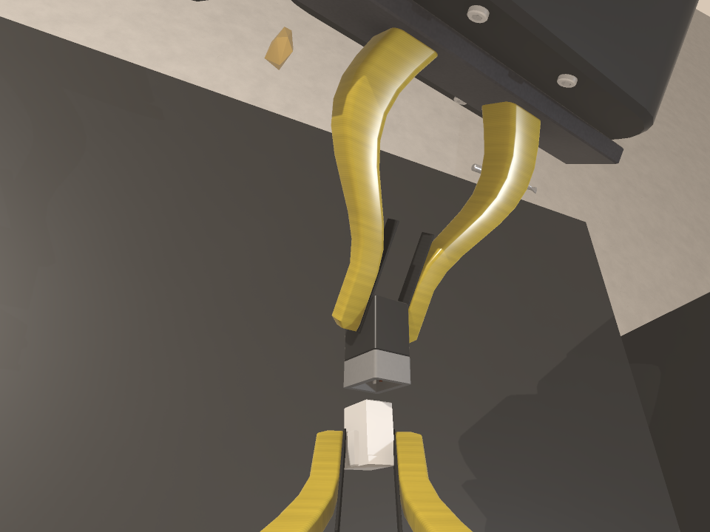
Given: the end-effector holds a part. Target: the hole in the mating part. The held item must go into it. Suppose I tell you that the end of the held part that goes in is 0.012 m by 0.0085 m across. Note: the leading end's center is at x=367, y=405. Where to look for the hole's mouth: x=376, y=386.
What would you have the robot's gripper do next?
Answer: Swing the part's rear end 2° left, pivoting on its leading end. Twist it 3° clockwise, as seen from its rear end. Move the part 2.5 mm right and 4.2 mm closer to the camera. Then push it straight in.
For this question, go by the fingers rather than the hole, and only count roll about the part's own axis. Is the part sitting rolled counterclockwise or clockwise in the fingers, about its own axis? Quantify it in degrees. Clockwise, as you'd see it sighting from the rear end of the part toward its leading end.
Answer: 32° clockwise
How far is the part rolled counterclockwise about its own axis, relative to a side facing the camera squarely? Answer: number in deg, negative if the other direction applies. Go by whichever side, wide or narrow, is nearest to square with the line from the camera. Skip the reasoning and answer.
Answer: -32
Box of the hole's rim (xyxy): [351, 379, 402, 392]
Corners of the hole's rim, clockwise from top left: x=351, y=387, x=376, y=379, x=402, y=384, x=376, y=392
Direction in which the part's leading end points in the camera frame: [-0.02, -0.88, 0.48]
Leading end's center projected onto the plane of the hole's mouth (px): x=367, y=389
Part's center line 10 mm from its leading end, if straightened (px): x=367, y=442
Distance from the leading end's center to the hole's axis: 4.9 mm
